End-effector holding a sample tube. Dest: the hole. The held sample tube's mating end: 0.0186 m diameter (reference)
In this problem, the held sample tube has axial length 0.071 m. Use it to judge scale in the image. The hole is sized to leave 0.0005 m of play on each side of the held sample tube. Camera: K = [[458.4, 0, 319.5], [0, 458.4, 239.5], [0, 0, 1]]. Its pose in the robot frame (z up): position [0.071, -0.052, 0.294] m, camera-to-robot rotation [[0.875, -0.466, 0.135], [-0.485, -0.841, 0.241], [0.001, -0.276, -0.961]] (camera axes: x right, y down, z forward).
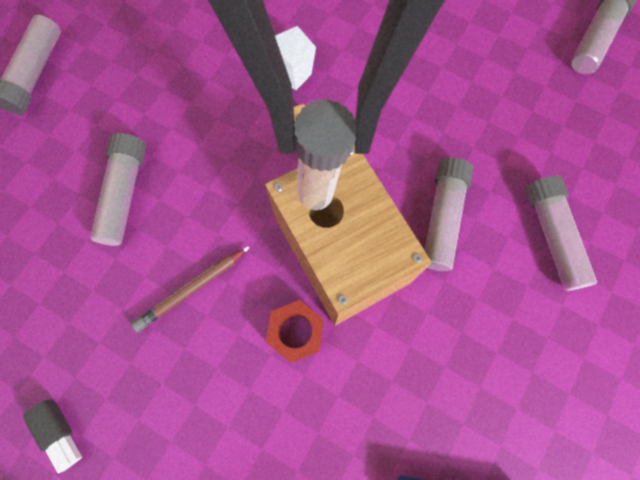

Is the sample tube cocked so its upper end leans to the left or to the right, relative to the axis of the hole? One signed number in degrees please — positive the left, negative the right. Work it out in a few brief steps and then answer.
Tip at (314, 193)
50 mm back along its center line: (321, 152)
If it were straight, that would be at (313, 147)
The difference has a component of 8.1 px to the right
At about 2.45 px/mm, that's 8.1 / 2.45 = 3.3 mm
Its upper end leans asin(3.3 / 50) = 4° that way, so its tip points to the left
Answer: -4
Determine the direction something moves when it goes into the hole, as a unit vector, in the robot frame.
[0.00, 0.00, -1.00]
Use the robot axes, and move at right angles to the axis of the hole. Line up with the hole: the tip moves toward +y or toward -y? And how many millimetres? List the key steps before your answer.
Move to the right ≈ 6.0 mm, along [0.87, -0.49, 0.00]
Move away from the viewer ≈ -4.1 mm, along [0.49, 0.87, 0.00]
y: 6.0 × -0.49 + -4.1 × 0.87 = -6.5 mm
Answer: -y, 6.5 mm
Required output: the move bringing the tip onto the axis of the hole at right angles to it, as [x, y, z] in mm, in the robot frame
[3.3, -6.5, 0.0]
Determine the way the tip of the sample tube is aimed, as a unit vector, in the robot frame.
[-0.04, 0.07, -1.00]
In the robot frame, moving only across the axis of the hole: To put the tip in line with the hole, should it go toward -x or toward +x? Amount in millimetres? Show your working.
Move to the right ≈ 6.0 mm, along [0.87, -0.49, 0.00]
Move away from the viewer ≈ -4.1 mm, along [0.49, 0.87, 0.00]
x: 6.0 × 0.87 + -4.1 × 0.49 = 3.2 mm
Answer: +x, 3.2 mm
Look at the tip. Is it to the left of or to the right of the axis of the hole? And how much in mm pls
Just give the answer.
left, 6.0 mm
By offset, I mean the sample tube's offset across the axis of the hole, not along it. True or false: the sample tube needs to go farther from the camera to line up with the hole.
False
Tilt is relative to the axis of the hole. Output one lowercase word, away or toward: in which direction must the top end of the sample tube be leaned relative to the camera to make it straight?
away
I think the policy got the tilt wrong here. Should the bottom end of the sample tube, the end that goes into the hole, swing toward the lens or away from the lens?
toward
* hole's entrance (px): (326, 210)
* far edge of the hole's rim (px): (326, 194)
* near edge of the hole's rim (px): (326, 228)
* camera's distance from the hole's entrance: 25.0 cm
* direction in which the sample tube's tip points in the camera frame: [-0.07, 0.23, 0.97]
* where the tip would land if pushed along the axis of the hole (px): (315, 203)
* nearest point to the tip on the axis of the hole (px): (326, 200)
